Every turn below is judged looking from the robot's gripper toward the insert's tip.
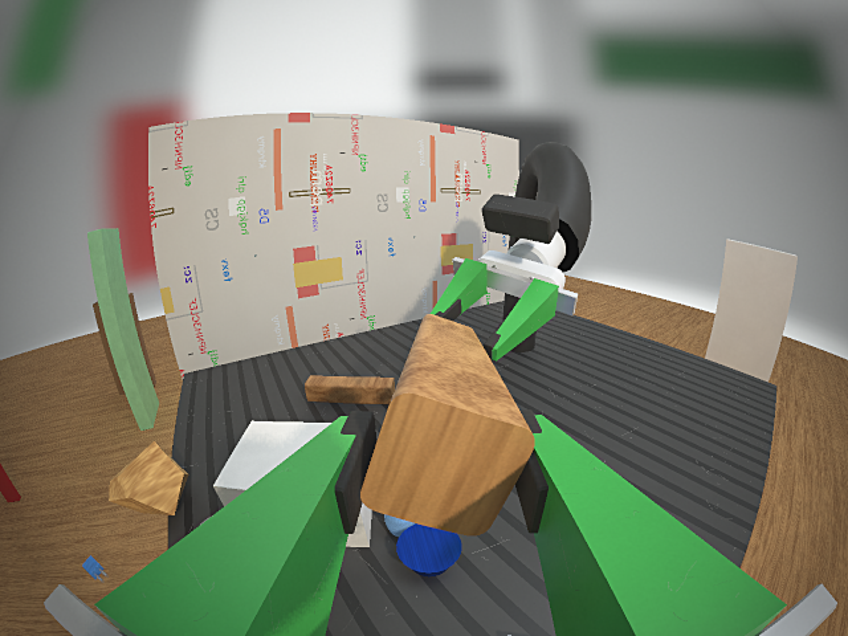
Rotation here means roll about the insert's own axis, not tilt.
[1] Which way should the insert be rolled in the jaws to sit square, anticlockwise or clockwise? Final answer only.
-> anticlockwise
